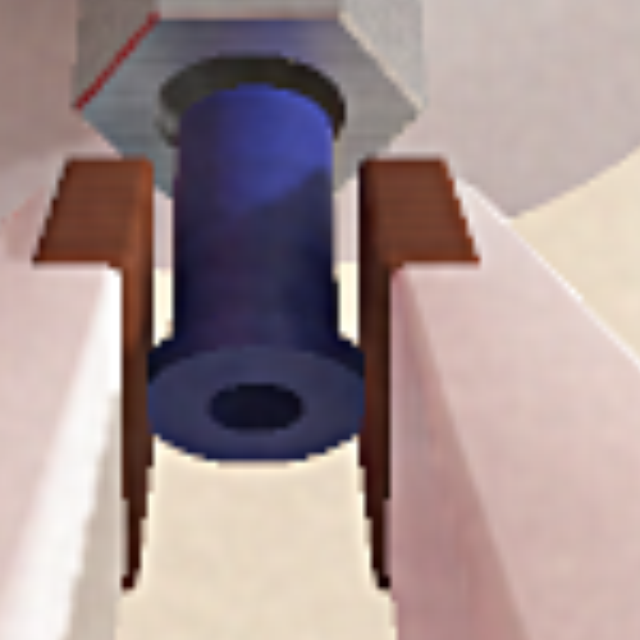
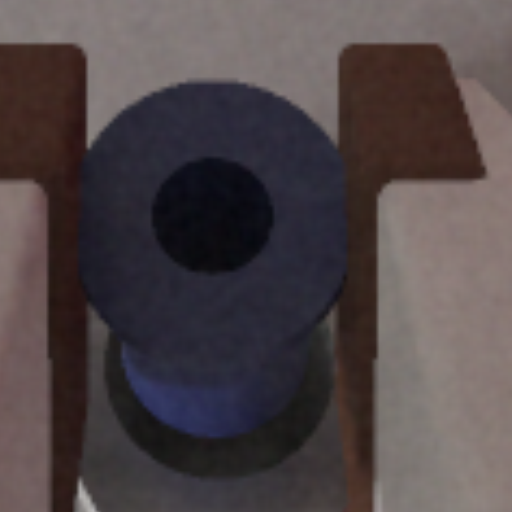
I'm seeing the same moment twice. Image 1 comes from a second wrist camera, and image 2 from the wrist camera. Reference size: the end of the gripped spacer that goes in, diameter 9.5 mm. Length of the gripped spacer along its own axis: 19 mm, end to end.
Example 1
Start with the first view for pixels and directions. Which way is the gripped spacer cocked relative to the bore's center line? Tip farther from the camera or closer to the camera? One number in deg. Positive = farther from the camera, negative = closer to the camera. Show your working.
Tip at x=253, y=134
10 mm back along its center line: x=254, y=274
If it were straight, that would be at x=253, y=275
The difference has a component of 0.5 px closer to the camera
At about 9.54 px/mm, that's 0.5 / 9.54 = 0.1 mm
Its rear end leans asin(0.1 / 10) = 1° that way, so its tip points farther from the camera
So: +1

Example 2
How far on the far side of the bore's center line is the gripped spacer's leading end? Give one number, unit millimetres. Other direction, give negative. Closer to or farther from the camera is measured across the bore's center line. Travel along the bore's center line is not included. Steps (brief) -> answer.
The first view: tip at x=253, y=134, bore at x=249, y=113
The second view: tip at x=215, y=342, bore at x=219, y=362
Let g be the gap along the axis, d the offset away from the first view's camera, and s the offset to the right in the first view
s ≈ 0.2 mm
In the first view it looks 1.3 mm out along the axis: 0.8 g + 0.6 d = 1.3
In the second view it looks 1.0 mm out along the axis: 0.29 g + 0.96 d - 0.01 s = 1.0
Solving: g = 1.1 mm, d = 0.7 mm
So: +0.7

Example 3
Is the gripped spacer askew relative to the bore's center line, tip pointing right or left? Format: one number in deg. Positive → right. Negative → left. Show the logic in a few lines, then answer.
Tip at x=253, y=134
10 mm back along its center line: x=254, y=274
If it were straight, that would be at x=253, y=275
The difference has a component of 1.4 px right
At about 17.39 px/mm, that's 1.4 / 17.39 = 0.1 mm
Its rear end leans asin(0.1 / 10) = 1° that way, so its tip points left
So: -1

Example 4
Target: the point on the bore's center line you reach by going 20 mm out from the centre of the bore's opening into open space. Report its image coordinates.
x=249, y=407

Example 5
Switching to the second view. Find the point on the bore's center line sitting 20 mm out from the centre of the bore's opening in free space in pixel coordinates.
x=220, y=226

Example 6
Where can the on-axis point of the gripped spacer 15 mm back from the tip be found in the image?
x=213, y=243

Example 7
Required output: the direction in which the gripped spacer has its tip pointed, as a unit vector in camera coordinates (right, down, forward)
[0.01, 0.49, 0.87]

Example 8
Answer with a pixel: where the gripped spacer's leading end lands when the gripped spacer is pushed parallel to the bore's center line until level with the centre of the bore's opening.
x=215, y=349

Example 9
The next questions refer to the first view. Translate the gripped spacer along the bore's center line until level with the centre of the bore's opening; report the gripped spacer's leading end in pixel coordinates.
x=253, y=120
